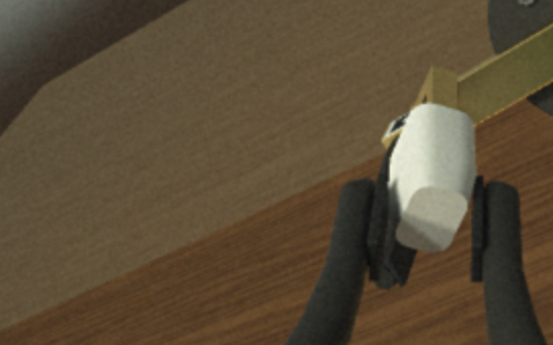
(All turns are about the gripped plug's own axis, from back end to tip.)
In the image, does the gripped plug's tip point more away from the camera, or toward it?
away
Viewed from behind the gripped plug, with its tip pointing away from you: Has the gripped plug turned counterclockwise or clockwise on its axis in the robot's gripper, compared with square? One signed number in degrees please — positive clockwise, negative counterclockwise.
20
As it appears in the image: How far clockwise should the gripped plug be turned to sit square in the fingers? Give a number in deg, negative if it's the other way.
-20
